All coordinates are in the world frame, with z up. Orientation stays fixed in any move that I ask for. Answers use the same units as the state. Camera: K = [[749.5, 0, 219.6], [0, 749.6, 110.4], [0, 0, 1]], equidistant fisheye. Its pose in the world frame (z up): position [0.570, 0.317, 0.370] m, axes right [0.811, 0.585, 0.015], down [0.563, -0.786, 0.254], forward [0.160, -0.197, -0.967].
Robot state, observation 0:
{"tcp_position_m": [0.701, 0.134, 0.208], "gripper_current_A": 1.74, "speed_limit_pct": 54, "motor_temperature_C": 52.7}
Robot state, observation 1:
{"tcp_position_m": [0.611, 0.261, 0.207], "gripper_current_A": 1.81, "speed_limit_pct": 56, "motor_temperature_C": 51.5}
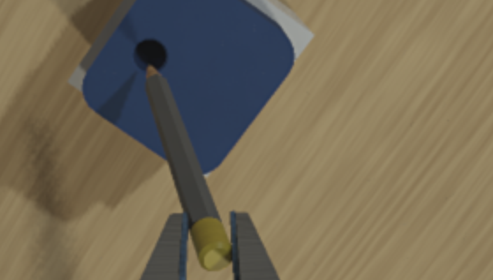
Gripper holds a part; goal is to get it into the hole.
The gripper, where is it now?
[0.611, 0.261, 0.207]

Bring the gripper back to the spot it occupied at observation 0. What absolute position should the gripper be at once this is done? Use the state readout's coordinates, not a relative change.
[0.701, 0.134, 0.208]

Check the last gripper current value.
1.81 A
